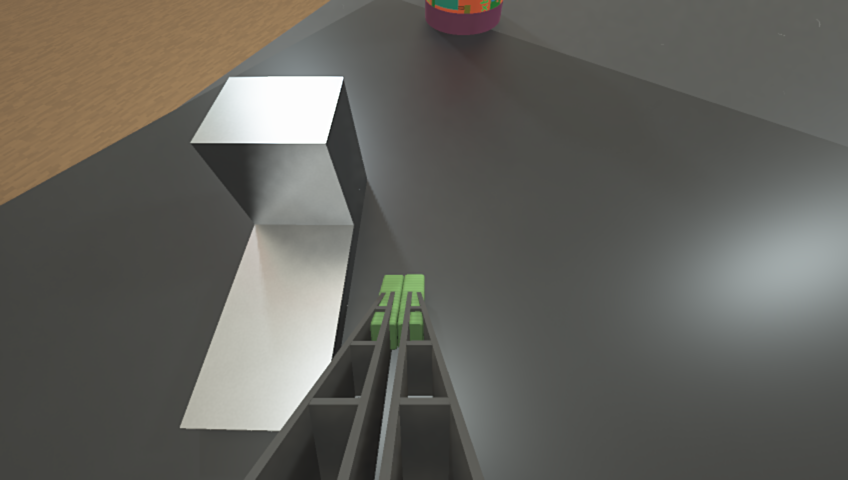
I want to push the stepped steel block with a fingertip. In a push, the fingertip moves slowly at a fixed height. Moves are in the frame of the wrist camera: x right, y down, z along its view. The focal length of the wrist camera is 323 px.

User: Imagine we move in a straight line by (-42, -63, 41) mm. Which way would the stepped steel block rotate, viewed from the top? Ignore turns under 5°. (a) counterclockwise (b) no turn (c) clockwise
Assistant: a
